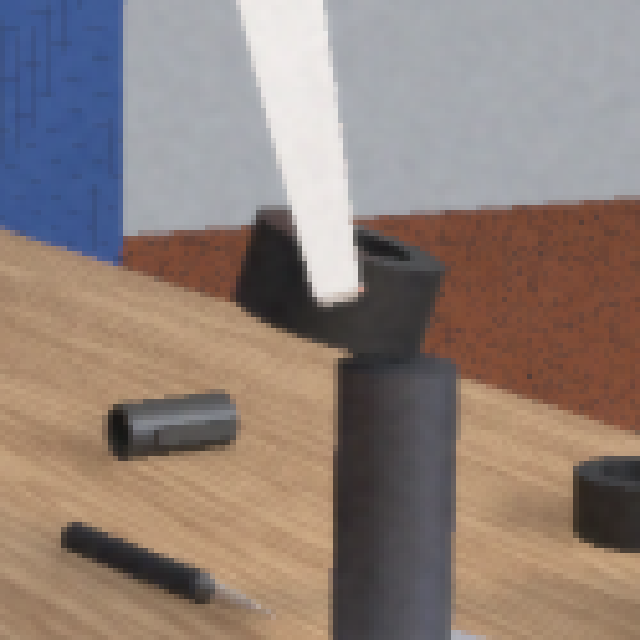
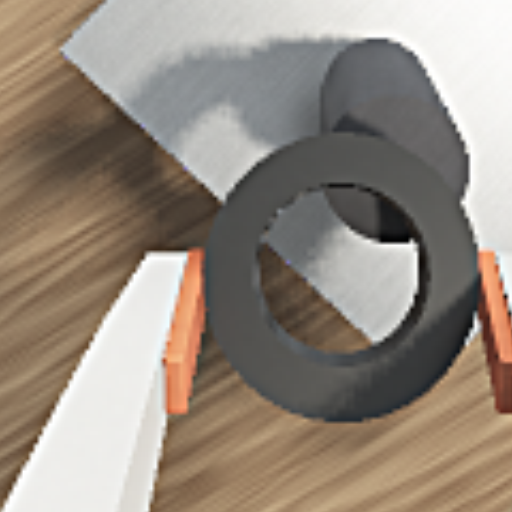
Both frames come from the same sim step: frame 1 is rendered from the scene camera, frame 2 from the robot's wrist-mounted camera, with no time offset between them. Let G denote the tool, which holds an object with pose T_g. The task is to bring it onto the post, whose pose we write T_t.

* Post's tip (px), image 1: x=397, y=364
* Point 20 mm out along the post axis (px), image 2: x=404, y=208
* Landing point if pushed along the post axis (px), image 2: x=338, y=257
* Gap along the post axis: 5 mm
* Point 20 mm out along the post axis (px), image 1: x=400, y=246
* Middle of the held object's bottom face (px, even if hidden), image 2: x=339, y=268
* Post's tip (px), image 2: x=395, y=169
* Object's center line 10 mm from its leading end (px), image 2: x=341, y=271

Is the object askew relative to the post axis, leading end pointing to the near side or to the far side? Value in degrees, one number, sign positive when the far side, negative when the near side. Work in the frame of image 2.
15

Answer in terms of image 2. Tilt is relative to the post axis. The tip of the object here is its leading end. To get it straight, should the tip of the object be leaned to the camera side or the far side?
Lean it 15° to the camera side.
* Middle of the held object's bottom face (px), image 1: x=325, y=325

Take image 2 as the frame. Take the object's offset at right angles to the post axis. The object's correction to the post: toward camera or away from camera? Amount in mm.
Toward camera, 11 mm.
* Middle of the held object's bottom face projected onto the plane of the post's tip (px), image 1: x=324, y=353

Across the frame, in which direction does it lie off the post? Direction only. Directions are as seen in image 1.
left

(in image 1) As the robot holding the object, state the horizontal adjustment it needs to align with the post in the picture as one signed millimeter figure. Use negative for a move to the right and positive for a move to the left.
-12 mm
